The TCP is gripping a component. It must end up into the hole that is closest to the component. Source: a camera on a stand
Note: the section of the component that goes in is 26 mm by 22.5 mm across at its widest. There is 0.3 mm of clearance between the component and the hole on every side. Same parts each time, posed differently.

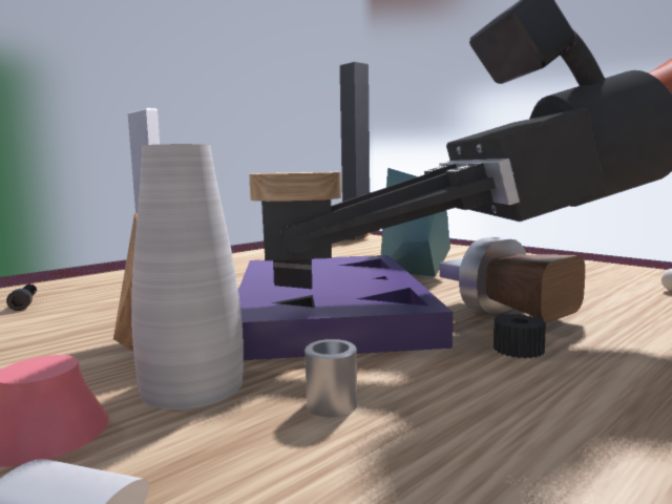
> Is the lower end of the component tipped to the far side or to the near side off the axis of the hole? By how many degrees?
0°

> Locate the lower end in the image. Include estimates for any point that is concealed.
[299, 284]

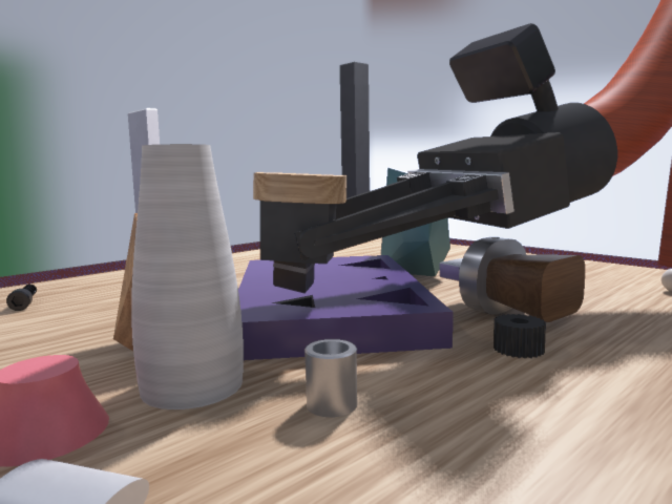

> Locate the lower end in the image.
[297, 287]

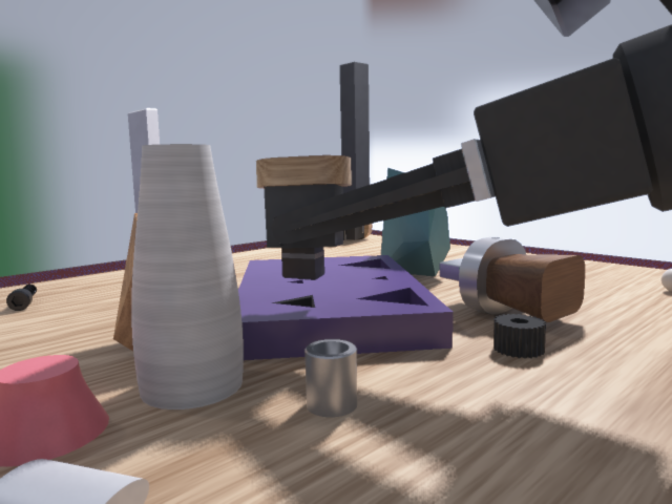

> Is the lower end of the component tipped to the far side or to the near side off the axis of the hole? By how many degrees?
6° to the near side

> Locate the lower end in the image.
[307, 277]

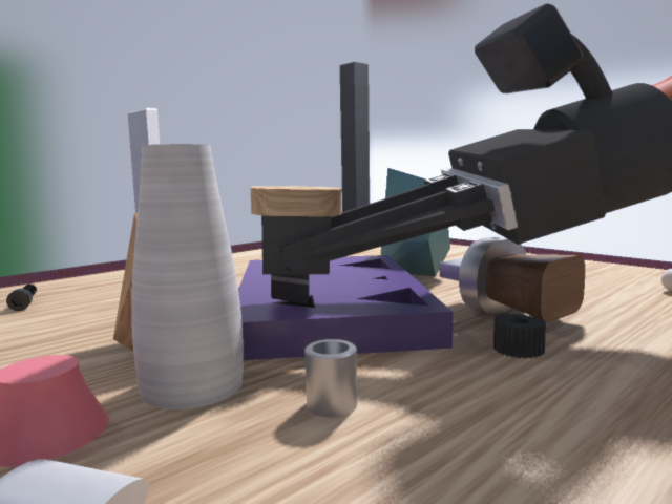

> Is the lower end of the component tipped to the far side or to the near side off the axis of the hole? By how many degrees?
0°

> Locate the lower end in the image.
[295, 298]

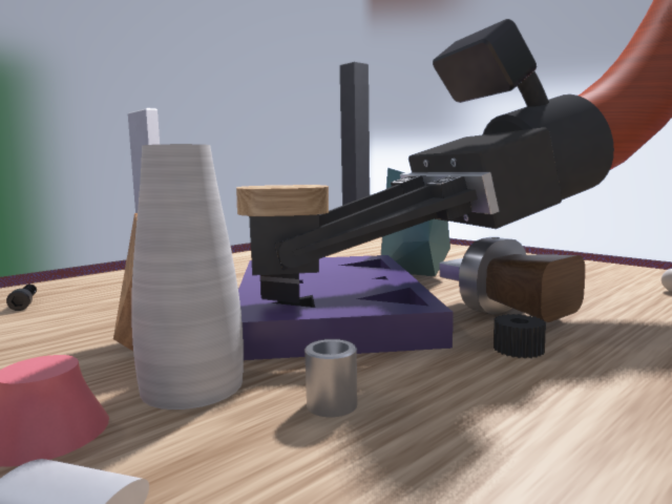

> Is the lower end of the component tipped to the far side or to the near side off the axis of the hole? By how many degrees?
1° to the far side

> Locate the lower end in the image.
[286, 298]
